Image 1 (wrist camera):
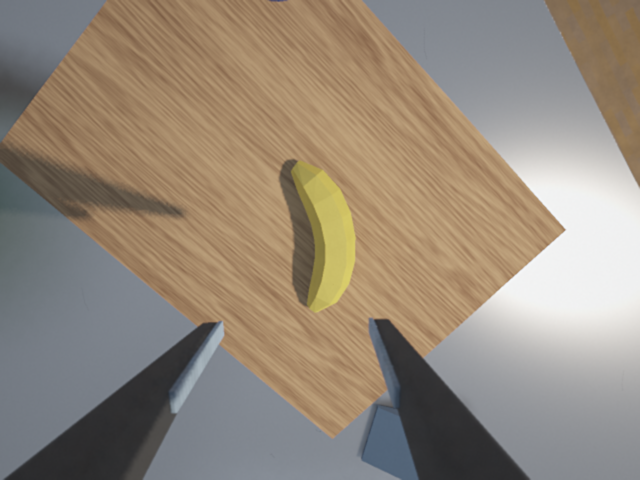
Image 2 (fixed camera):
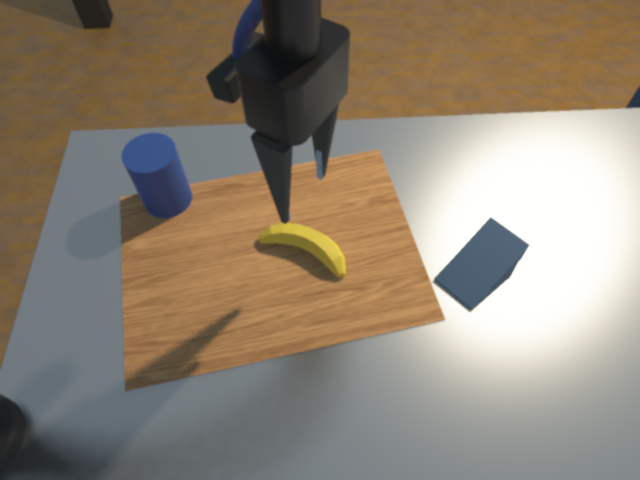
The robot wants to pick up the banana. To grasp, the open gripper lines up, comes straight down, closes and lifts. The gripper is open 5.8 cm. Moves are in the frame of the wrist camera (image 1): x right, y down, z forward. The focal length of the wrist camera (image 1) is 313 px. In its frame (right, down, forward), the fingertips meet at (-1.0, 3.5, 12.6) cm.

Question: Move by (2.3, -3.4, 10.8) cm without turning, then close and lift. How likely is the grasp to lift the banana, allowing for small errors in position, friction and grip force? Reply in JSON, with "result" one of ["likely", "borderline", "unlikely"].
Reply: {"result": "borderline"}

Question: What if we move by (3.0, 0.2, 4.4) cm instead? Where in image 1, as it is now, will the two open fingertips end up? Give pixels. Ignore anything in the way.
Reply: (304, 308) and (411, 306)

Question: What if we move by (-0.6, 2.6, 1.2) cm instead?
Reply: (217, 378) and (349, 375)

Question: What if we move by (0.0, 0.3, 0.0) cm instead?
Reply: (223, 334) and (368, 331)

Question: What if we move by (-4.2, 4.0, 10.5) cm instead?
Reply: (210, 341) and (288, 339)
